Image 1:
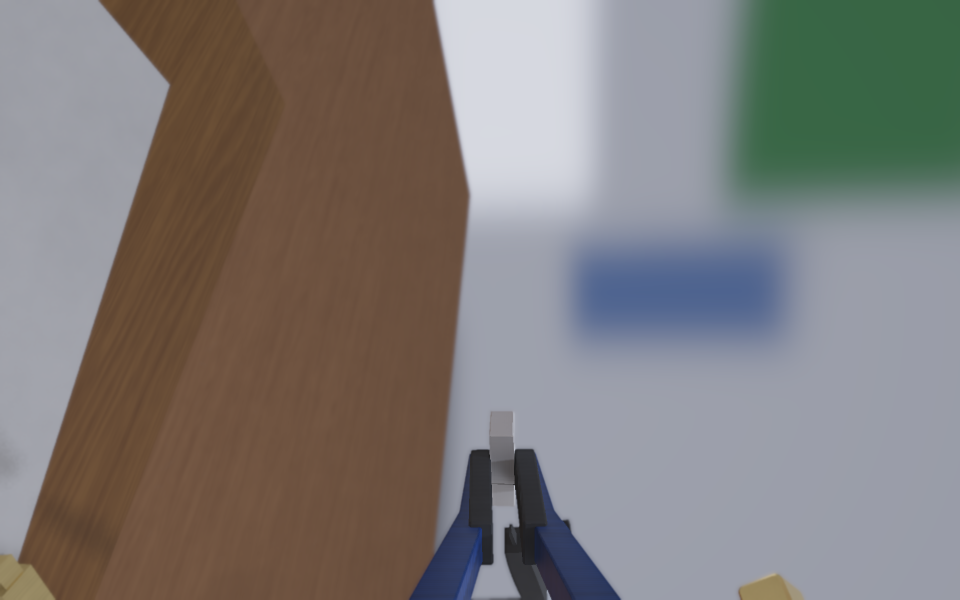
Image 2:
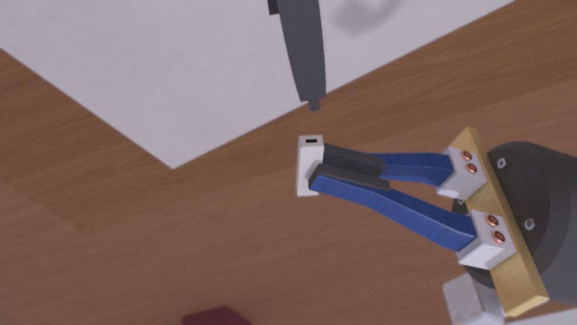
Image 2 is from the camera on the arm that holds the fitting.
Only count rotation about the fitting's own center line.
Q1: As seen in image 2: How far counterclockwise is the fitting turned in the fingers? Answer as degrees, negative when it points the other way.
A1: 5
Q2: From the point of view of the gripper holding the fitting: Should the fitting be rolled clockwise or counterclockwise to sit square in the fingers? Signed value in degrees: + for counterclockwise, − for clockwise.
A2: -5
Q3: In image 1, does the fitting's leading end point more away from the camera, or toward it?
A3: toward
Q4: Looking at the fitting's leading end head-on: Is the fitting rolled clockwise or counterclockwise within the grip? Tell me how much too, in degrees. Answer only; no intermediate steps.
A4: clockwise, 5°
